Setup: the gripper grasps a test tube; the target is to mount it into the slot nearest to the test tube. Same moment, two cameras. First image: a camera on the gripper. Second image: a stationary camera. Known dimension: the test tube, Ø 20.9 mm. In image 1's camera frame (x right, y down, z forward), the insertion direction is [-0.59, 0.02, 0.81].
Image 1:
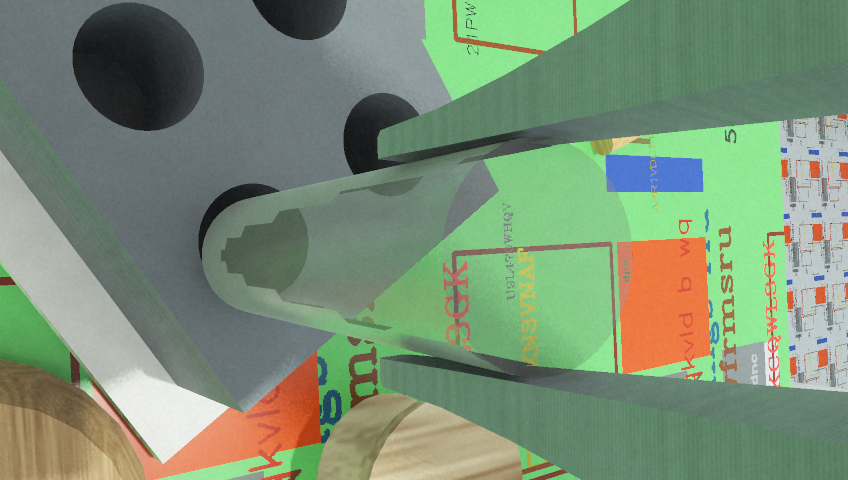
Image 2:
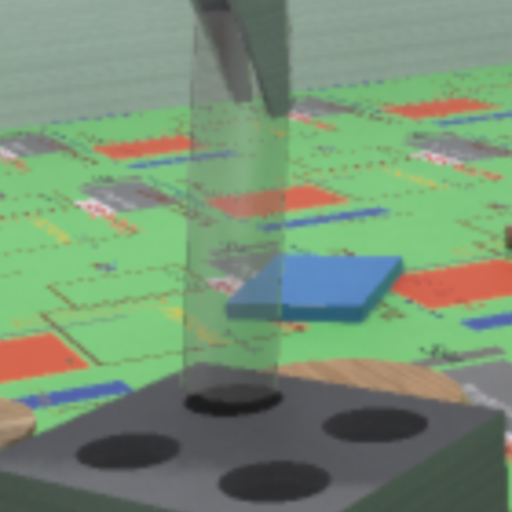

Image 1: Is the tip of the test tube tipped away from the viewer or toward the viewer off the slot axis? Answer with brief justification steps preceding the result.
Tip at x=258, y=255
50 mm back along its center line: x=381, y=256
If it were straight, that would be at x=419, y=251
The difference has a component of 37.3 px toward the viewer
At about 6.55 px/mm, that's 37.3 / 6.55 = 5.7 mm
Its rear end leans asin(5.7 / 50) = 7° that way, so its tip points away from the viewer
Final answer: away
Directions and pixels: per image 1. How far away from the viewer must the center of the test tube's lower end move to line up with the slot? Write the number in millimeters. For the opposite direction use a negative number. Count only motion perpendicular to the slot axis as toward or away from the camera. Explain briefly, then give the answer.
Image 1: tip at x=258, y=255, slot at x=255, y=241
Image 2: tip at x=229, y=391, slot at x=233, y=400
Let g be the gap along the axis, d the offset away from image 1's camera, and s the offset downward in image 1
s ≈ 2.5 mm
In image 1 it looks 0.3 mm out along the axis: 0.4 g + 0.92 d - 0.02 s = 0.3
In image 2 it looks 1.9 mm out along the axis: 0.95 g - 0.11 d + 0.29 s = 1.9
Solving: g = 1.2 mm, d = -0.1 mm
Final answer: +0.1
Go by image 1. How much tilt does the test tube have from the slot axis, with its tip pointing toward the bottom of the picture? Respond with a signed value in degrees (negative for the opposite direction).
0
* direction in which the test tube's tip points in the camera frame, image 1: [-0.49, 0.01, 0.87]
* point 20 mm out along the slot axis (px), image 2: x=227, y=311
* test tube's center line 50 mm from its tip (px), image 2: x=238, y=164
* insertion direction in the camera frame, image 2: [0.08, 0.97, 0.21]
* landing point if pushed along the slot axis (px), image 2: x=229, y=396
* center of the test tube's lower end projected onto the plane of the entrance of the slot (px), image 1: x=255, y=255
